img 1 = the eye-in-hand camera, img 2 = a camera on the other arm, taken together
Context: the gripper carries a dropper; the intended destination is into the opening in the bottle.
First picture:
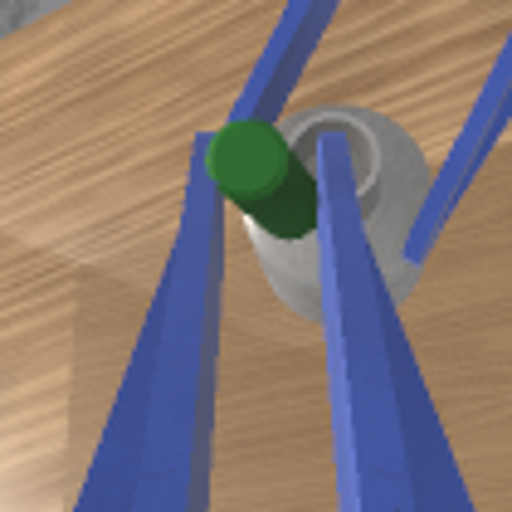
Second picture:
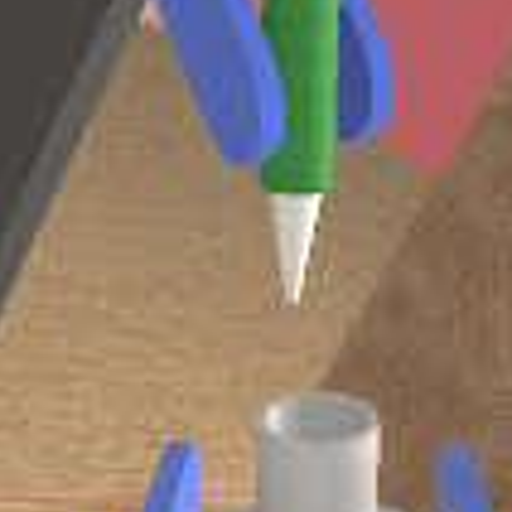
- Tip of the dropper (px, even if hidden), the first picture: (306, 223)
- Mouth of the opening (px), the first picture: (332, 158)
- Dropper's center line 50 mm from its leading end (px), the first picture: (252, 165)
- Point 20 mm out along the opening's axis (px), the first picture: (327, 123)
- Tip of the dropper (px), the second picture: (291, 303)
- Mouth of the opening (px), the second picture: (317, 418)
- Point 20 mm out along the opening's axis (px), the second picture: (317, 289)
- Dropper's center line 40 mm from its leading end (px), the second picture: (299, 40)
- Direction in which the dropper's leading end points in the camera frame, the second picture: [-0.03, 0.95, 0.33]
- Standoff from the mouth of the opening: 12 mm
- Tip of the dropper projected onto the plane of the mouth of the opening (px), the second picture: (292, 374)
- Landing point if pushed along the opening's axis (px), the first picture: (310, 240)

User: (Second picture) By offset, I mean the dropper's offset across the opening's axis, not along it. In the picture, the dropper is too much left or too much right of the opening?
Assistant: Too much left

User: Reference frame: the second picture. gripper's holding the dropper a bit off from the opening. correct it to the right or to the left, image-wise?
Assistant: to the right

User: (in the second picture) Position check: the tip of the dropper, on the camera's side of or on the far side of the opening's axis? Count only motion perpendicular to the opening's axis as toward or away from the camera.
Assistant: Far side

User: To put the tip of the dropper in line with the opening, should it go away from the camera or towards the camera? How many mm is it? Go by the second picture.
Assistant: Towards, 16 mm

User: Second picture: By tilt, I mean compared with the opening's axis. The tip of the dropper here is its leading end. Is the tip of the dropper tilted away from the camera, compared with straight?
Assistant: No

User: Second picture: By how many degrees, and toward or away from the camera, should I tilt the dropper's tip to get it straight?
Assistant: 7 degrees, away from the camera.

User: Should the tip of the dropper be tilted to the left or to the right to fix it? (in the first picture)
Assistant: The tip should be tilted to the left.

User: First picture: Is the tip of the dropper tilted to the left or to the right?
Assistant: The tip is tilted to the right.
